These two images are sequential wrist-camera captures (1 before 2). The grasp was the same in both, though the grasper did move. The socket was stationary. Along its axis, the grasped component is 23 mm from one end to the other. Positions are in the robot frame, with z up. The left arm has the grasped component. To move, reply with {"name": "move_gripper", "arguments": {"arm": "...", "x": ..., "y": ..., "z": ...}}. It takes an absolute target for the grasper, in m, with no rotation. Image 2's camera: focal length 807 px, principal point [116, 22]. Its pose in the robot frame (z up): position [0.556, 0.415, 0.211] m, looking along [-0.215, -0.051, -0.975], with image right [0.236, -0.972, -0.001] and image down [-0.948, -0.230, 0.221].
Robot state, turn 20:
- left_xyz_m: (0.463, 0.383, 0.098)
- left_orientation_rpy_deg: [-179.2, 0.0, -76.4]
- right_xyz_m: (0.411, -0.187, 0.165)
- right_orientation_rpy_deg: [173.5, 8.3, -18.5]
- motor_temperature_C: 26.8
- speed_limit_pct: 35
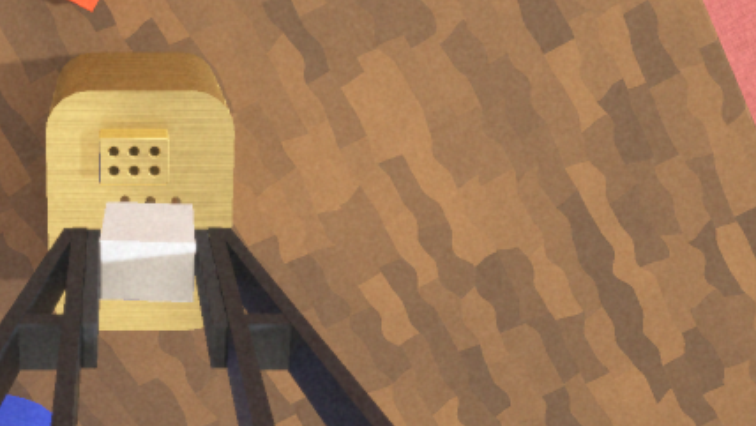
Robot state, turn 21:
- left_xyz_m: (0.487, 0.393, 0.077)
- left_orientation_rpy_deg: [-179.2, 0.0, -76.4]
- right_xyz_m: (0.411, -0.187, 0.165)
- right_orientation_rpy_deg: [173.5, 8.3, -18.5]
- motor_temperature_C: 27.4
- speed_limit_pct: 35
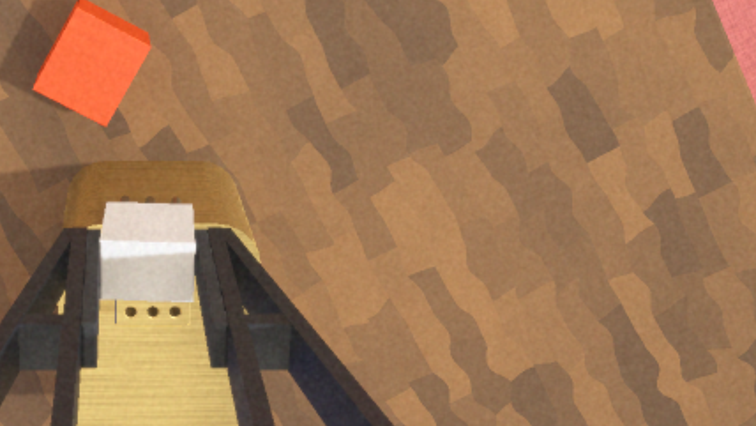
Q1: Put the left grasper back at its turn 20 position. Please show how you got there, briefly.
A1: Now at (0.487, 0.393, 0.077)
Move by (-0.024, -0.010, 0.021)
x: 0.487 - 0.024 = 0.463
y: 0.393 - 0.010 = 0.383
z: 0.077 + 0.021 = 0.098
Final answer: {"name": "move_gripper", "arguments": {"arm": "left", "x": 0.463, "y": 0.383, "z": 0.098}}
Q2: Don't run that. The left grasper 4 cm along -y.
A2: {"name": "move_gripper", "arguments": {"arm": "left", "x": 0.487, "y": 0.353, "z": 0.077}}
